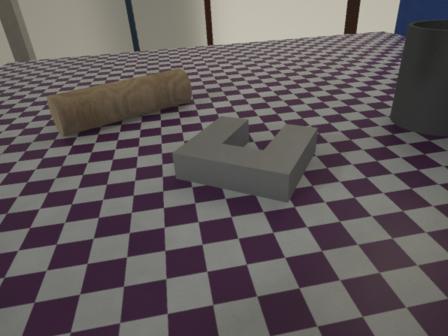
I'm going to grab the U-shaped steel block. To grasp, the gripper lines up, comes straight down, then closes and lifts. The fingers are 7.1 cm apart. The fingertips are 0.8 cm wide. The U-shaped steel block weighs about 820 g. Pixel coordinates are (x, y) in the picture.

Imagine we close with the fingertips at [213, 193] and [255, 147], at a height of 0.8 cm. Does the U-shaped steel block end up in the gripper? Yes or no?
Yes
